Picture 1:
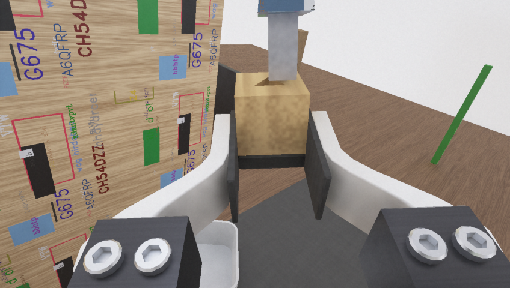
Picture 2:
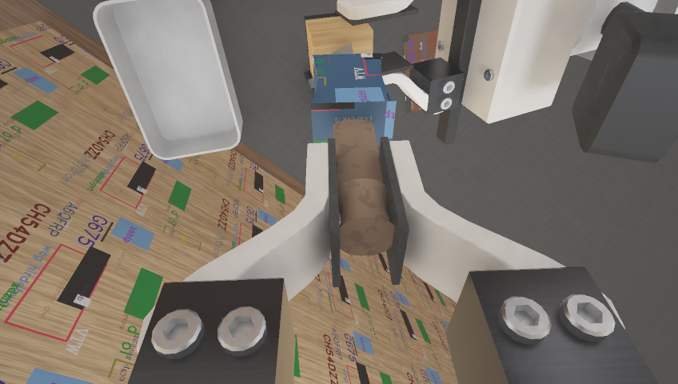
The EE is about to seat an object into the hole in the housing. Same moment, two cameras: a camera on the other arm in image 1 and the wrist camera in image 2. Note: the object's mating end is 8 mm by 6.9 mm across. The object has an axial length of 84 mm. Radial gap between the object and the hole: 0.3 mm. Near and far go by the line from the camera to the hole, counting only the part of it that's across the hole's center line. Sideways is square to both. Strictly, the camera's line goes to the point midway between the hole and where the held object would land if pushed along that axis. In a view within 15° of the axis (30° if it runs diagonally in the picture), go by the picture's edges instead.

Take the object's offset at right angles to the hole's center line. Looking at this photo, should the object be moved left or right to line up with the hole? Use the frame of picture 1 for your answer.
It should be moved left.
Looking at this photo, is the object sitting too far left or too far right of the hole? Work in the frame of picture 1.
It's sitting too far right.
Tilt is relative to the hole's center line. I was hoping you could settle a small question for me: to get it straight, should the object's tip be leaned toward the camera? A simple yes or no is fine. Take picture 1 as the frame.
No
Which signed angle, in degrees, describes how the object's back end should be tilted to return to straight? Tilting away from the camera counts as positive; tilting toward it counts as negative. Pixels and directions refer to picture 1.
-9°
